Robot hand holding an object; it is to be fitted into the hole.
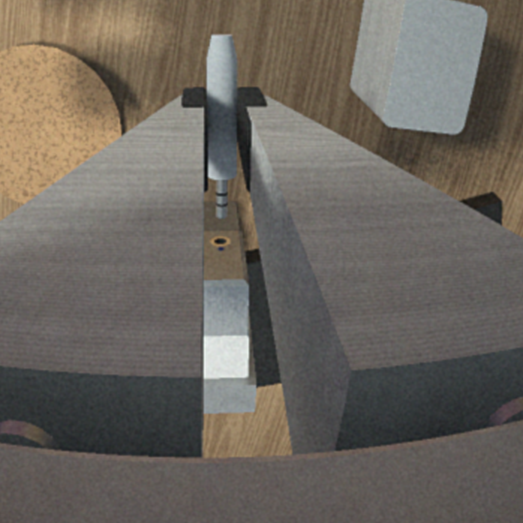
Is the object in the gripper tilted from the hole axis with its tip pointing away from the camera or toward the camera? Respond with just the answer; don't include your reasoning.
Toward
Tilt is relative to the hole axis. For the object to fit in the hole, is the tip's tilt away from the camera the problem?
No
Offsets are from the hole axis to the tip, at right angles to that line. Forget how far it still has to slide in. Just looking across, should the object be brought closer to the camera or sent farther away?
farther away
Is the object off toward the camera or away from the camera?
toward the camera
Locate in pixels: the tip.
(221, 217)
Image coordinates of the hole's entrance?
(220, 241)
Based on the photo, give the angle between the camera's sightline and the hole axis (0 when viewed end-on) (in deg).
59
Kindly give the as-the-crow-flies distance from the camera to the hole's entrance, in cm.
17.6 cm
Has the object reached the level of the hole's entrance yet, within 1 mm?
No
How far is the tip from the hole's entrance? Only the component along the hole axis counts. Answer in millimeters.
11.2 mm
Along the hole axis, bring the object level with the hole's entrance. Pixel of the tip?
(221, 248)
